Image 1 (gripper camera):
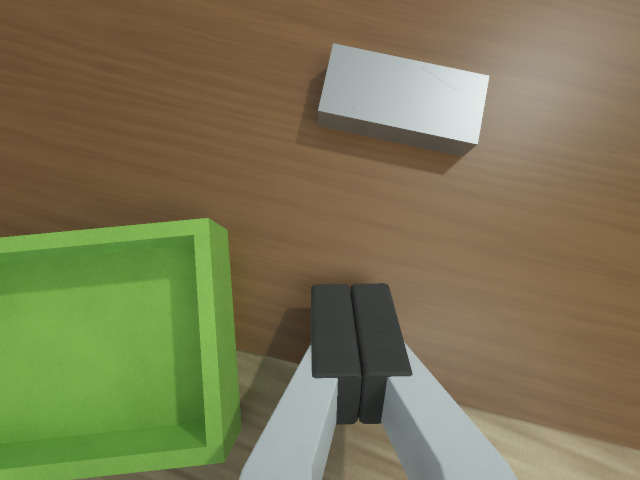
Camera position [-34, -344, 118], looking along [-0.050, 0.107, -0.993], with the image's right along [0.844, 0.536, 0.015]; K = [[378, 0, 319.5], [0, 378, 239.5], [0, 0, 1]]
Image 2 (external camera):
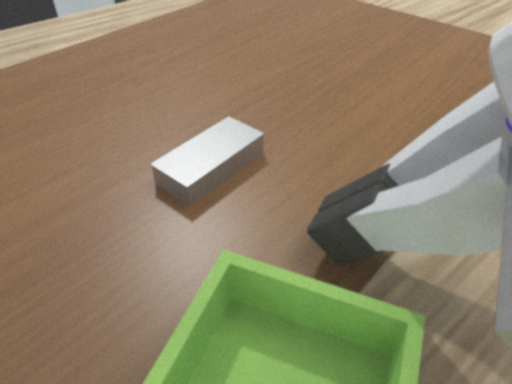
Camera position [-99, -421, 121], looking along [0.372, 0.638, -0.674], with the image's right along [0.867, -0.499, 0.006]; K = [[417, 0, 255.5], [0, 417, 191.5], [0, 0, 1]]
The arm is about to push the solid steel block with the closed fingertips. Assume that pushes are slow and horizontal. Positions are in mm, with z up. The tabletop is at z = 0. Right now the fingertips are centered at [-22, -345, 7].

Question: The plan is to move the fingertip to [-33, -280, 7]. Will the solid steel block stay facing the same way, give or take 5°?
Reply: No.

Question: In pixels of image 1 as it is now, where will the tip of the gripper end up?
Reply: [429, 109]

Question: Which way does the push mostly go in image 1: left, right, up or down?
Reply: up

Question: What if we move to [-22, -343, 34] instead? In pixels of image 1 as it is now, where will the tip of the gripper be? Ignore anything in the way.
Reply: [363, 308]

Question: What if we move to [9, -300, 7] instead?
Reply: [514, 236]

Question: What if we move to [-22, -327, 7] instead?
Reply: [381, 255]
